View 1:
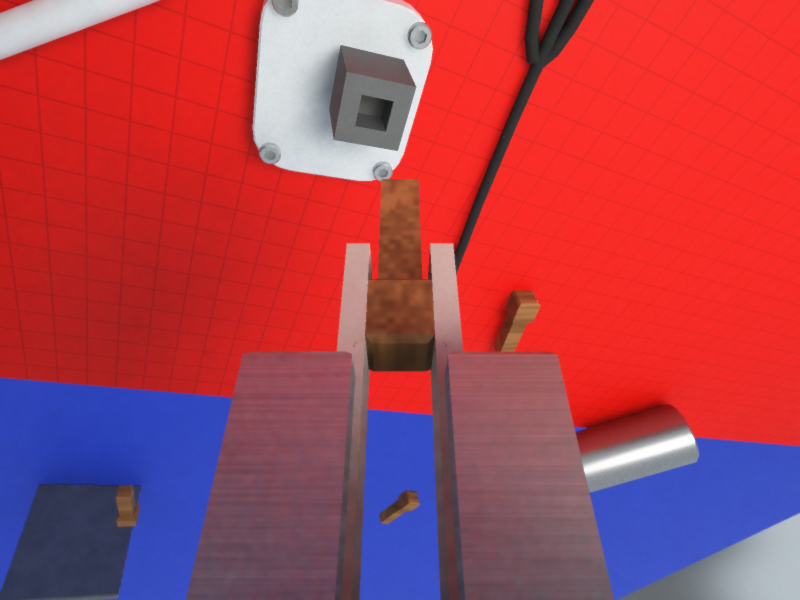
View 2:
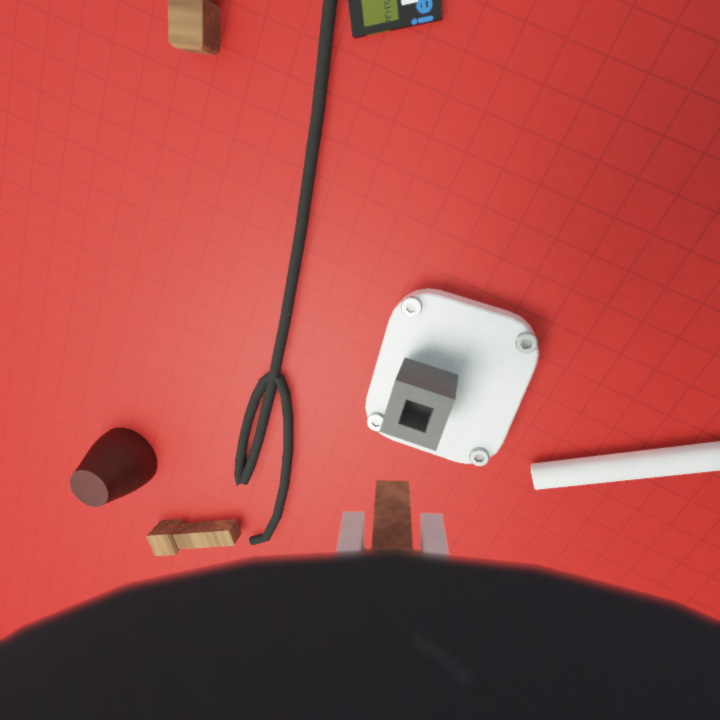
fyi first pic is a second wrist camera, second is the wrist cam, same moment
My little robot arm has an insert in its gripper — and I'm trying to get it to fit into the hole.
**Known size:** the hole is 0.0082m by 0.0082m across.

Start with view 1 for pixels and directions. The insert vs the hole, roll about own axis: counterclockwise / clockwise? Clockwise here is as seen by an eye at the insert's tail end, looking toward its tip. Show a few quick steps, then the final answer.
Across its tip, its midline runs from (381, 192) to (418, 192)
Matched to the hole, that would run from (382, 188) to (417, 196)
So it's rolled about 16° counterclockwise
=> Counterclockwise

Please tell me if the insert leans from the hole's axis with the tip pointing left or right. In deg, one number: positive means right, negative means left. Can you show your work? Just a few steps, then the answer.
Tip at (400, 192)
30 mm back along its center line: (400, 312)
If it were straight, that would be at (431, 297)
The difference has a component of 34.6 px left
At about 6.23 px/mm, that's 34.6 / 6.23 = 5.6 mm
Its tail end leans asin(5.6 / 30) = 11° that way, so its tip points right
=> +11

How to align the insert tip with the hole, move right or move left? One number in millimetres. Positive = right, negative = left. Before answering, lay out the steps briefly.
Tip at (400, 192), hole at (374, 114)
Gap along the axis ≈ 37.1 mm
Pushed straight in, it lands at (375, 111)
Its miss has a component of 2.5 px right
Scale that way ≈ 3.95 px/mm
Offset = 2.5 / 3.95 = 0.6 mm
=> -0.6

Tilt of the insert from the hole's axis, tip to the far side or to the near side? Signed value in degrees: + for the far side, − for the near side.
-4

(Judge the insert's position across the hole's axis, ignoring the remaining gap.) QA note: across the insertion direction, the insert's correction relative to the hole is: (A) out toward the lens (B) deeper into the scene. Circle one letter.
B

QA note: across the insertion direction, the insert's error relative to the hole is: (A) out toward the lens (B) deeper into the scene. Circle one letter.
A
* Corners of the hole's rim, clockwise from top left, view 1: (361, 95), (393, 101), (385, 131), (355, 126)
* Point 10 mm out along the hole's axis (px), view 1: (379, 132)
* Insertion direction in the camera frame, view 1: [-0.16, -0.71, 0.69]
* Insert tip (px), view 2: (392, 494)
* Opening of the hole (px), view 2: (415, 416)
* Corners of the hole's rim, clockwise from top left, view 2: (406, 399), (433, 408), (425, 432), (398, 423)
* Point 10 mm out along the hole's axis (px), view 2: (411, 433)
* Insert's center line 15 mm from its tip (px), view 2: (392, 533)
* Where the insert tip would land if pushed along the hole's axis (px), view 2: (414, 418)
